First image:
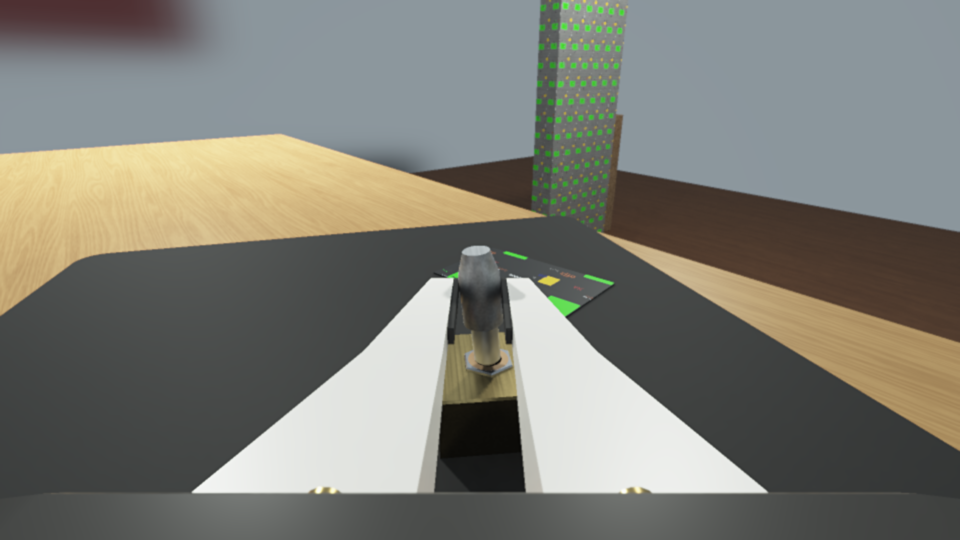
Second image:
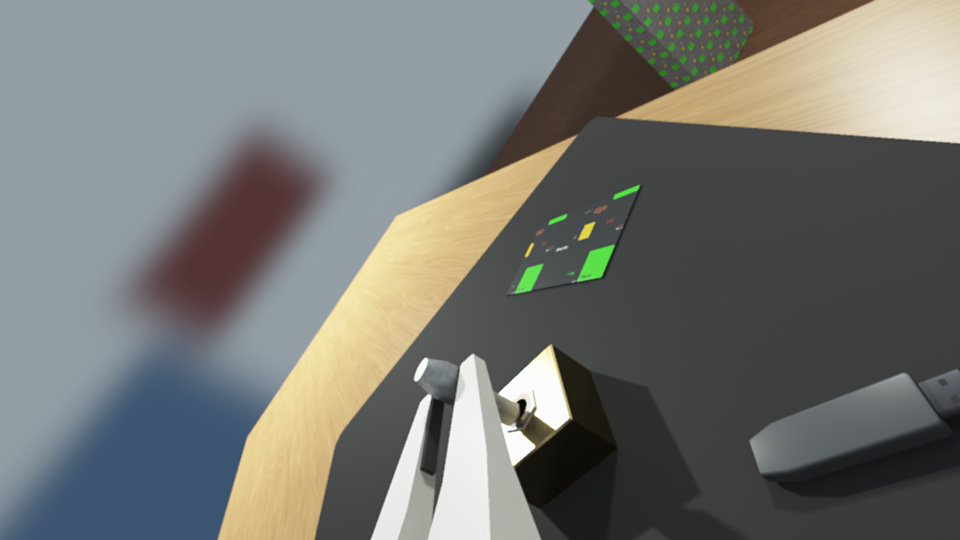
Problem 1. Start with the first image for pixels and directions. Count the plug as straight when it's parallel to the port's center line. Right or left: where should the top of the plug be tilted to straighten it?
right

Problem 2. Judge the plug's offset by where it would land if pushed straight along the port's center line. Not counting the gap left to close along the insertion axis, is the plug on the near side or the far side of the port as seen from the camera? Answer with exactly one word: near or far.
near

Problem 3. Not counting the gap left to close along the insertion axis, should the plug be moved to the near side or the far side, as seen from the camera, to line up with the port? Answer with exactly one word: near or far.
far
